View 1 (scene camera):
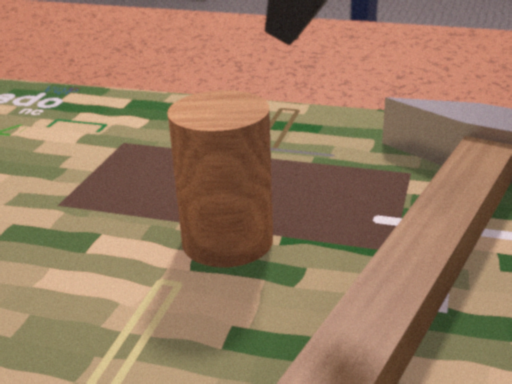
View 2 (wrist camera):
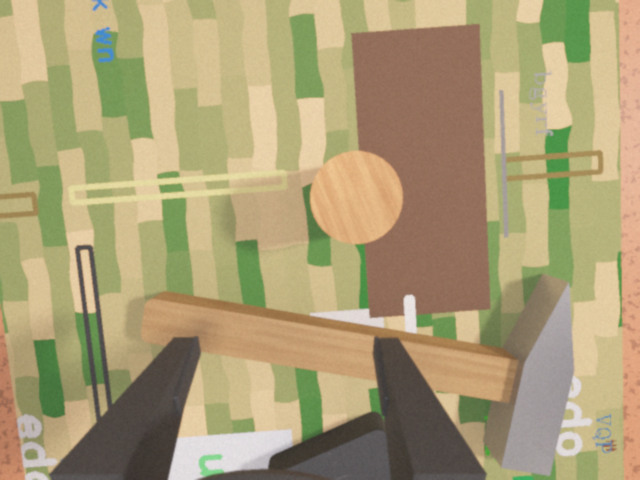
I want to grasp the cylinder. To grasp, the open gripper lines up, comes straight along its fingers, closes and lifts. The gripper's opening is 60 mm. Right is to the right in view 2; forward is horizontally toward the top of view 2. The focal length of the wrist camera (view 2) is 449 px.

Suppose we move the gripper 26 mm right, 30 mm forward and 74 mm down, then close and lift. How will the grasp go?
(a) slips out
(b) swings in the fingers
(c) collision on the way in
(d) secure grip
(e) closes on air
a

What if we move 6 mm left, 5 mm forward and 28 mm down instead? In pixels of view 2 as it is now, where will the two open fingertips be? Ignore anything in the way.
[203, 309] and [350, 309]

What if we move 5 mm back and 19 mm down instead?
[213, 339] and [366, 339]
